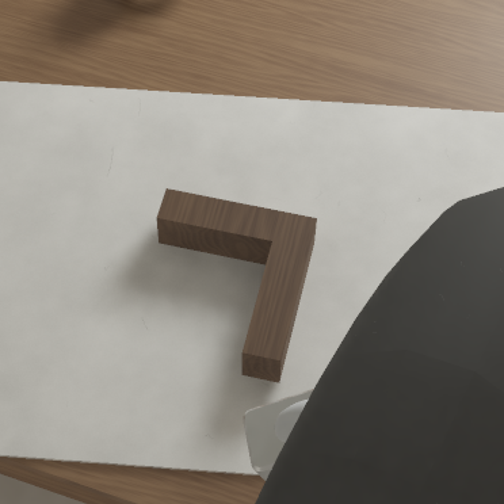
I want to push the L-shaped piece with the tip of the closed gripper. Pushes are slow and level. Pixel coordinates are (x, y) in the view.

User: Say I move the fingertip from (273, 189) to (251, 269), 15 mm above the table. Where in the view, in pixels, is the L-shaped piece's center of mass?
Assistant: (254, 266)

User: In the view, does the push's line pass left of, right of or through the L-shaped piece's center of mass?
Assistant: Through it

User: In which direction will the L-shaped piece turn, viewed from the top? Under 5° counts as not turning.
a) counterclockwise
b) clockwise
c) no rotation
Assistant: c
